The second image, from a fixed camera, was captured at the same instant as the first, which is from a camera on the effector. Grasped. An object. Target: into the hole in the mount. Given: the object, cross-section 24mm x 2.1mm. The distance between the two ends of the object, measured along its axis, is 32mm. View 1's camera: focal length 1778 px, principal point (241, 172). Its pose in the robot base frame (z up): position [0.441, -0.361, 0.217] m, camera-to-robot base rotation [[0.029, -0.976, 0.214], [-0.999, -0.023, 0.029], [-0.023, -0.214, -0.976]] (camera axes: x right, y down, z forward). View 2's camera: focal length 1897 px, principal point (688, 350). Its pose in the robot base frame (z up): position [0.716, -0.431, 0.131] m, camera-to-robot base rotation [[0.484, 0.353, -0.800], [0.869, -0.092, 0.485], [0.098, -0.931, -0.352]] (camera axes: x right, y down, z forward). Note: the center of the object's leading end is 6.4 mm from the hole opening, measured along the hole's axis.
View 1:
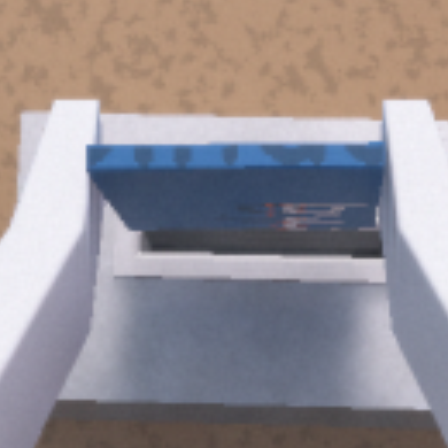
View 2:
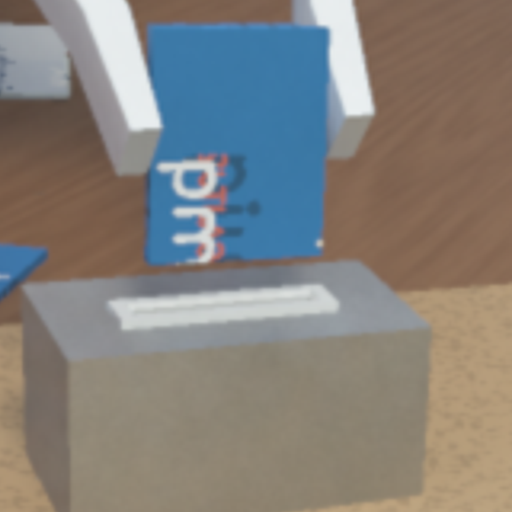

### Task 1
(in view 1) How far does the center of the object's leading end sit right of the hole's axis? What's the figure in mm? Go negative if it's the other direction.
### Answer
-1

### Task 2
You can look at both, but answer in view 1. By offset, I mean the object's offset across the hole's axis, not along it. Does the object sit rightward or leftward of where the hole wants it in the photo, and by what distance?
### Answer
Leftward, 1 mm

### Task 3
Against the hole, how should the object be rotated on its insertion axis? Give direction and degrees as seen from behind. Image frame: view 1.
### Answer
Clockwise 1.7°

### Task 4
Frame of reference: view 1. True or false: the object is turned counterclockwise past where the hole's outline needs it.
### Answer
True

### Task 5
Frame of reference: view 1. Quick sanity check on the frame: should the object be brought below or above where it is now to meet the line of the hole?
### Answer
Below

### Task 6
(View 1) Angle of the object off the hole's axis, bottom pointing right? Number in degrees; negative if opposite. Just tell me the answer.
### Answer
1.4

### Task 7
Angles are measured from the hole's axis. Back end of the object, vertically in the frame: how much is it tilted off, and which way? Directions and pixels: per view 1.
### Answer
1.8°, down

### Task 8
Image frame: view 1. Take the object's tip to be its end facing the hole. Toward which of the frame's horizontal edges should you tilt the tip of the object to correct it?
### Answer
Toward the bottom edge

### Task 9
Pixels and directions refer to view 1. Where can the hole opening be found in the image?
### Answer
(262, 240)

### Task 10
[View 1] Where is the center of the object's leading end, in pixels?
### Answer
(251, 218)

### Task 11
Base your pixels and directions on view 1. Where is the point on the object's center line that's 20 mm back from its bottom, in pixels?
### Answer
(241, 182)

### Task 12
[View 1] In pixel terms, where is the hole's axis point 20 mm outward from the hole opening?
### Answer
(259, 200)

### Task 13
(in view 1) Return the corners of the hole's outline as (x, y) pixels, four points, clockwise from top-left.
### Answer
(140, 222), (385, 228), (384, 257), (139, 251)

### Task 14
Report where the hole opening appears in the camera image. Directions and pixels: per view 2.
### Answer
(224, 301)

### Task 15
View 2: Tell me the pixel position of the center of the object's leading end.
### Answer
(234, 259)

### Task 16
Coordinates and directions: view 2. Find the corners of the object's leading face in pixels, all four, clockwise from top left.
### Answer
(144, 261), (315, 252), (321, 256), (149, 266)

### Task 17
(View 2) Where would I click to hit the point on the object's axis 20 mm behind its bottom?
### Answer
(238, 115)

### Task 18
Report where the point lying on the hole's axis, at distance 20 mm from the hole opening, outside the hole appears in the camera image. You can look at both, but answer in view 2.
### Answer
(226, 161)

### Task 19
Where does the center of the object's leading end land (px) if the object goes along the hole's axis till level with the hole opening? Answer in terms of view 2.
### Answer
(234, 303)

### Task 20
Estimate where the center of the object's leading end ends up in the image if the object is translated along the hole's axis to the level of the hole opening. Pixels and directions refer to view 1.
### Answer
(252, 230)

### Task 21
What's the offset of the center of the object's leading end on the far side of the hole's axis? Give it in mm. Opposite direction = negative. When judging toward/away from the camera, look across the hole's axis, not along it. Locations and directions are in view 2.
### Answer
-1
